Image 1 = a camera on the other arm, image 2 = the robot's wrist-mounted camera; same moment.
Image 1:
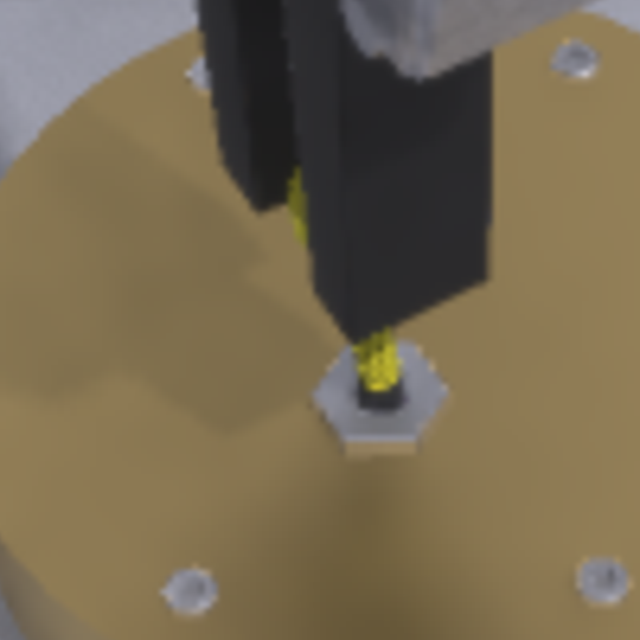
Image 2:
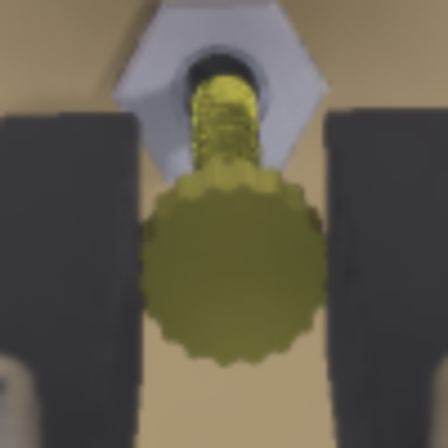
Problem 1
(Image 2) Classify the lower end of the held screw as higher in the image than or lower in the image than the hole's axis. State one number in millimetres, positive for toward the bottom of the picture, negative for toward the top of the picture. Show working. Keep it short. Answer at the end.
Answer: Tip at [223, 106], hole at [220, 94]
Gap along the axis ≈ 2.8 mm
Pushed straight in, it lands at [223, 96]
Its miss has a component of 1.5 px toward the bottom of the picture
Scale that way ≈ 16.34 px/mm
Offset = 1.5 / 16.34 = 0.1 mm
Answer: 0.1

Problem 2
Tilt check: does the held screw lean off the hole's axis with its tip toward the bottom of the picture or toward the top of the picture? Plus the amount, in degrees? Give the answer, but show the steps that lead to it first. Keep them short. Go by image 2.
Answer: Tip at [223, 106]
20 mm back along its center line: [230, 222]
If it were straight, that would be at [223, 192]
The difference has a component of 29.9 px toward the bottom of the picture
At about 18.7 px/mm, that's 29.9 / 18.7 = 1.6 mm
Its back end leans asin(1.6 / 20) = 5° that way, so its tip points toward the top of the picture
Answer: 5° up
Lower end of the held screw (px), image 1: [379, 373]
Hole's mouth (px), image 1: [380, 389]
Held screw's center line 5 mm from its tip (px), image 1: [373, 343]
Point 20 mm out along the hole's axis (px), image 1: [369, 253]
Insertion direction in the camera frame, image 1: [0.06, 0.55, 0.83]
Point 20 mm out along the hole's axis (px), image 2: [219, 178]
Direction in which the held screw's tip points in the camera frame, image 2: [-0.05, -0.22, 0.97]
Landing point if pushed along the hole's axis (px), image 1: [380, 391]
